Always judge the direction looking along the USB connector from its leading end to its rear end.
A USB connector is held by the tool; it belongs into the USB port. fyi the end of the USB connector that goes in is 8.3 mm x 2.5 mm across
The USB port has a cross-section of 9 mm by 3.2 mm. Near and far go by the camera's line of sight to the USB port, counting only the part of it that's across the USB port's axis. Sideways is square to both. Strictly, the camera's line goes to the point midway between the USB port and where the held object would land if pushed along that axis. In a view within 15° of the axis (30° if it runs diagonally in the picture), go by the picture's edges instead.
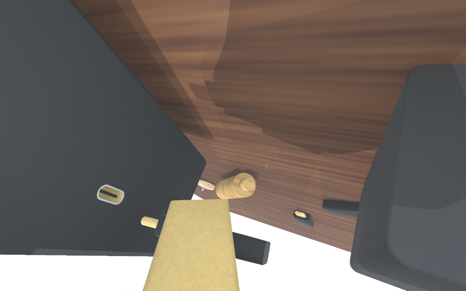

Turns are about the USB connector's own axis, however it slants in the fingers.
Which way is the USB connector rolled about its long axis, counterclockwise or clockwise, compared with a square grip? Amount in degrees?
clockwise, 23 degrees
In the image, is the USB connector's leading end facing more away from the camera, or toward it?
away
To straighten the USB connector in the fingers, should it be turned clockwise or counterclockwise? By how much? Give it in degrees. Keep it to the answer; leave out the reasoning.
counterclockwise, 23 degrees
